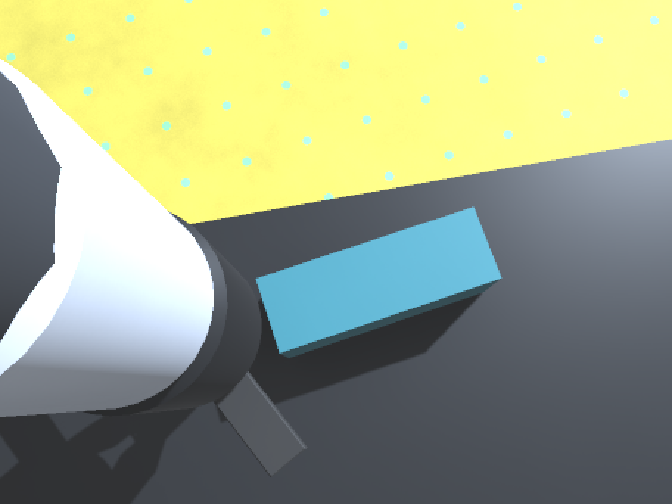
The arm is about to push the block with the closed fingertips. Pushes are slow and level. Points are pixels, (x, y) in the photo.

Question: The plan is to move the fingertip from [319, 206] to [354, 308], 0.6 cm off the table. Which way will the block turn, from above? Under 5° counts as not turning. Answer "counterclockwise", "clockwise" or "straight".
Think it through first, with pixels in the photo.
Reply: In the photo, it goes mostly down.
The center of mass is at [377, 285]. Projected to the push's height, it's at [376, 290].
The push's line passes left of the center of mass.
Pushing down, left of the center of mass, turns it counterclockwise.
Answer: counterclockwise
